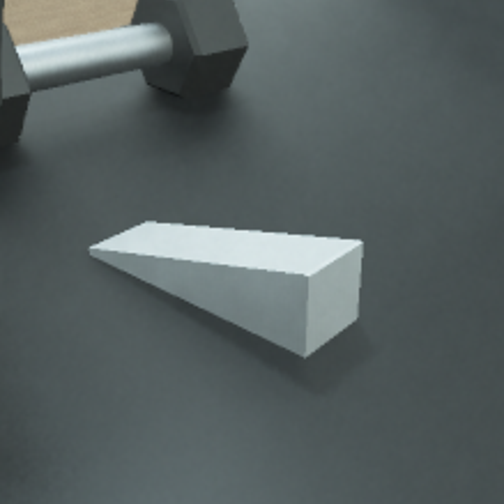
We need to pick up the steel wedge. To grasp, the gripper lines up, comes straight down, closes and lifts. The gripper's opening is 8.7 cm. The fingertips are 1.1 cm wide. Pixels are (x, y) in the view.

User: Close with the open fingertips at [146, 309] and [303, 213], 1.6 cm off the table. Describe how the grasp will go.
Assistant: It's held firmly, and lifts cleanly.
